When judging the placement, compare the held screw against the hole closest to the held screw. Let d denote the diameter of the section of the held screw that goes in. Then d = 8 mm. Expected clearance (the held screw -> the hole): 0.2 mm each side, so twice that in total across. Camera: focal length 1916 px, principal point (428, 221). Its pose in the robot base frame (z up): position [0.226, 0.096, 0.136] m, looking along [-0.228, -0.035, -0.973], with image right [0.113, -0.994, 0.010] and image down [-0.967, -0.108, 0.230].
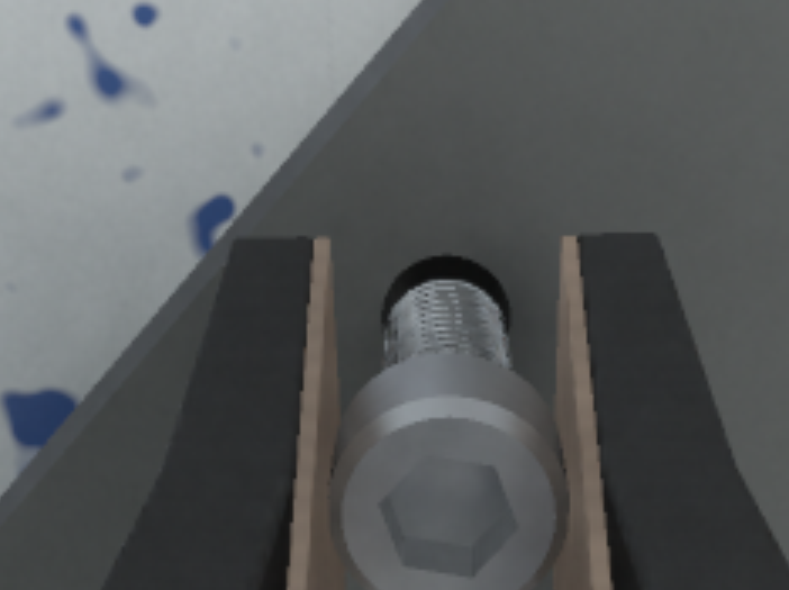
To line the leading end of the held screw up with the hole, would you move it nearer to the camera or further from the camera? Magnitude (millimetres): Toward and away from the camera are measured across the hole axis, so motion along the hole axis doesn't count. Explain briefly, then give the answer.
Tip at (446, 334), hole at (446, 317)
Gap along the axis ≈ 1.9 mm
Pushed straight in, it lands at (446, 326)
Its miss has a component of 8.7 px further from the camera
Scale that way ≈ 14.7 px/mm
Offset = 8.7 / 14.7 = 0.6 mm
Final answer: nearer, 0.6 mm

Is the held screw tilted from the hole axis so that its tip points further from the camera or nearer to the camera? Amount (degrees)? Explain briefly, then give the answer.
Tip at (446, 334)
20 mm back along its center line: (448, 456)
If it were straight, that would be at (453, 440)
The difference has a component of 14.9 px further from the camera
At about 17.41 px/mm, that's 14.9 / 17.41 = 0.9 mm
Its back end leans asin(0.9 / 20) = 3° that way, so its tip points nearer to the camera
Final answer: nearer, 3 degrees

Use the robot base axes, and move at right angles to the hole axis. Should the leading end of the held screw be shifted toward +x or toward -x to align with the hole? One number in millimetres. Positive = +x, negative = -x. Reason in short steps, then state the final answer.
Move to the right ≈ 0.0 mm, along [0.18, -0.98, 0.00]
Move further from the camera ≈ -0.6 mm, along [-0.98, -0.18, 0.00]
x: 0.0 × 0.18 + -0.6 × -0.98 = 0.6 mm
Final answer: 0.6

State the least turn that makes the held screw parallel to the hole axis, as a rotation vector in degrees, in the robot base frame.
[1, 3, 0]

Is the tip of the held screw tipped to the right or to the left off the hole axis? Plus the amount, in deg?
right, 1 degree

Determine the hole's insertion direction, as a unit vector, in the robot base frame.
[0.00, 0.00, -1.00]

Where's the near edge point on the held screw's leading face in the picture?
(442, 278)

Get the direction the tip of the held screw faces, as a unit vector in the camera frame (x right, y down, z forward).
[0.01, -0.27, 0.96]
